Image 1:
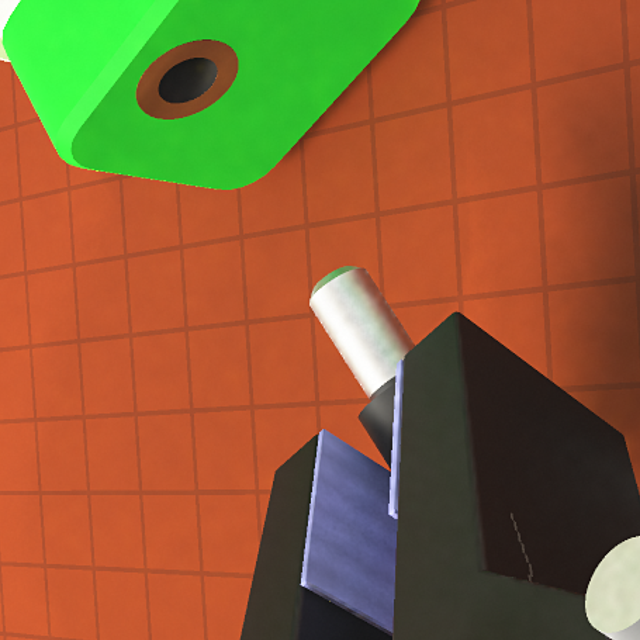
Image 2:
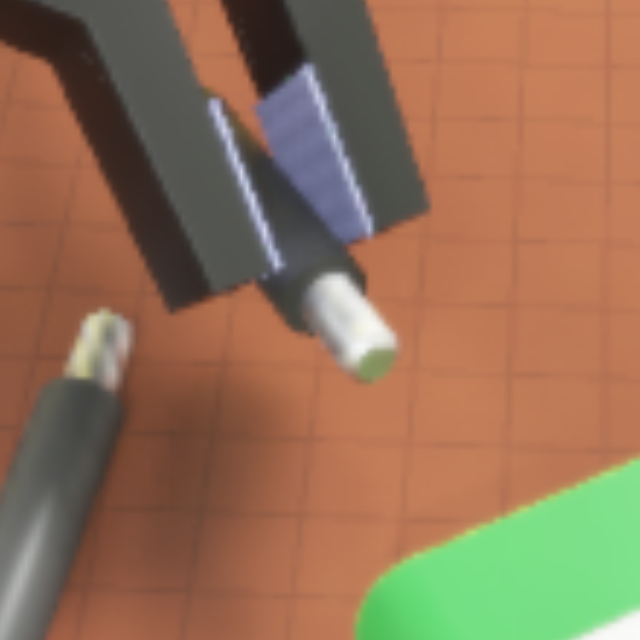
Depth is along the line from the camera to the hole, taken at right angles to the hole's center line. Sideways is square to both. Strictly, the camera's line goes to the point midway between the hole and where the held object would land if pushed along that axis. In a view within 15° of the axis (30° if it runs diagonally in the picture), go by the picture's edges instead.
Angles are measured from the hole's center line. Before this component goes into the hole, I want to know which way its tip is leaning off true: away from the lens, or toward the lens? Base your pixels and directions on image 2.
Toward the lens
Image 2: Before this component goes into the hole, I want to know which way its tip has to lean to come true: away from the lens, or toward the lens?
Away from the lens
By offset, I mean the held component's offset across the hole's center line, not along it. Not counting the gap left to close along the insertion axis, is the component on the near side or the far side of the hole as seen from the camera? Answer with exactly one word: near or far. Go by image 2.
near
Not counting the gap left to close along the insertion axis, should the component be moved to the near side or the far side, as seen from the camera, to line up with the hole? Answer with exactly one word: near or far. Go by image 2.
far
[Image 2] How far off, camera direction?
1.9 mm too close to the camera.
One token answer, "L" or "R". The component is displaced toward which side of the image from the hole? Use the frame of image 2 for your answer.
L
